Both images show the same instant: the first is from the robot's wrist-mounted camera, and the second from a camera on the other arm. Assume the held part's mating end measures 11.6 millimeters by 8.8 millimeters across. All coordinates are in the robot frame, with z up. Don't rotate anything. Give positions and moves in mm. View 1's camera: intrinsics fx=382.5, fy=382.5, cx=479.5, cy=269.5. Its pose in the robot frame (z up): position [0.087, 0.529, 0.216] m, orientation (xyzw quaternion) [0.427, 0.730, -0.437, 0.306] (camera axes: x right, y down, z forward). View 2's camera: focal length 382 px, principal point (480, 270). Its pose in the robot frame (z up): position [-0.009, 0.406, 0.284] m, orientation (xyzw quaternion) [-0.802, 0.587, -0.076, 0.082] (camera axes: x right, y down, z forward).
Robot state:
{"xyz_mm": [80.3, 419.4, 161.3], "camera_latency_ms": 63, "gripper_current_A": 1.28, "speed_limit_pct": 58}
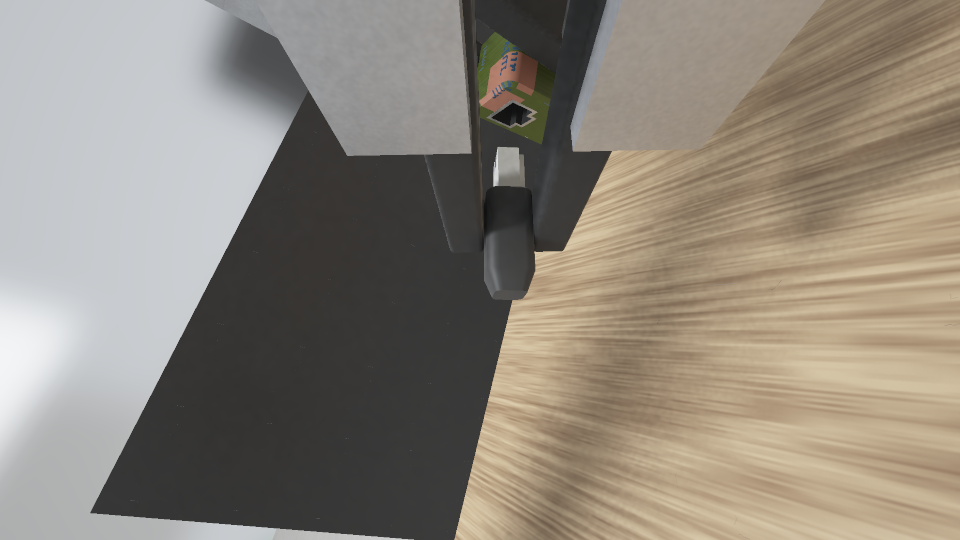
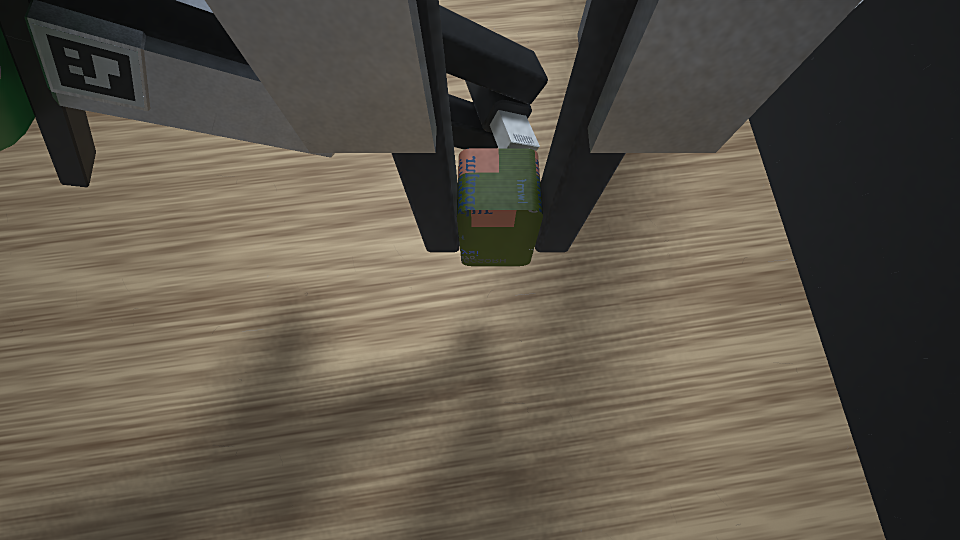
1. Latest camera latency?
63 ms

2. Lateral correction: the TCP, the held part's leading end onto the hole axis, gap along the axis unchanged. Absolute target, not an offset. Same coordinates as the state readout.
[79.1, 425.9, 165.1]

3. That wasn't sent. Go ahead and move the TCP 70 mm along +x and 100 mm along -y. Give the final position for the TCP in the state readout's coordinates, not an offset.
[150.3, 319.4, 161.3]
